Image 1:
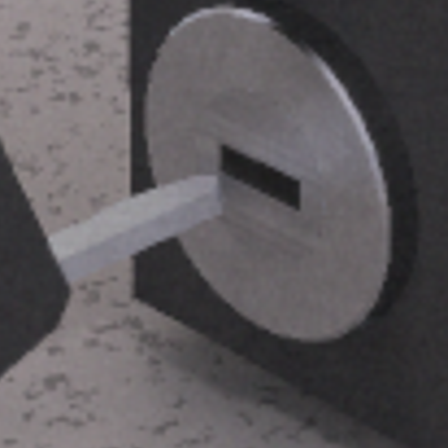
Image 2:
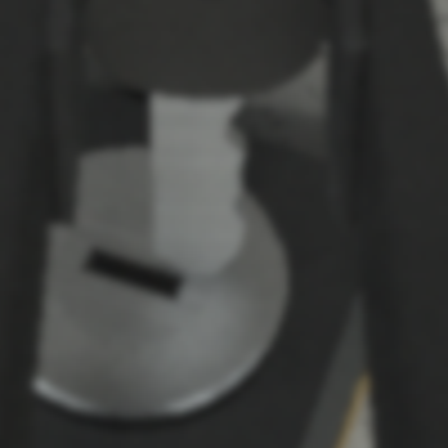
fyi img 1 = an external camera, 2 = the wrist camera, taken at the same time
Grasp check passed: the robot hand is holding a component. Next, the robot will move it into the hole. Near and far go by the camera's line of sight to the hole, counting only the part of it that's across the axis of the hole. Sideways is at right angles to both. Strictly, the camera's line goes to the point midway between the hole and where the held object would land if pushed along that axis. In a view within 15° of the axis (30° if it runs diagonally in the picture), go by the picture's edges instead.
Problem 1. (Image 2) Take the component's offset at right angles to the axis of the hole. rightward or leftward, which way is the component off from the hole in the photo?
rightward

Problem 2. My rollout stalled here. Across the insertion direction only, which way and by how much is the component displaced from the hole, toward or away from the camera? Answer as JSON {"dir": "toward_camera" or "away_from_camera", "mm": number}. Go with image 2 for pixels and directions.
{"dir": "away_from_camera", "mm": 1.0}

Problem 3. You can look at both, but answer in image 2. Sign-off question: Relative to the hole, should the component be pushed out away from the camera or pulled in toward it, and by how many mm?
In toward the camera, 1.0 mm

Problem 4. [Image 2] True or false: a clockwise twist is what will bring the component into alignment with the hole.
True

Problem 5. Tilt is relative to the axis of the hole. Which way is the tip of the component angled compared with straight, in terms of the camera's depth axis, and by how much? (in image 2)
Toward the camera, 2.0°

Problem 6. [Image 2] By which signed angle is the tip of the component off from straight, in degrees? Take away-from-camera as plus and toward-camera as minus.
-2.0°

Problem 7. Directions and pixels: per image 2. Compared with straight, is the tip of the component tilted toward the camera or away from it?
The tip is tilted 2.0° toward the camera.
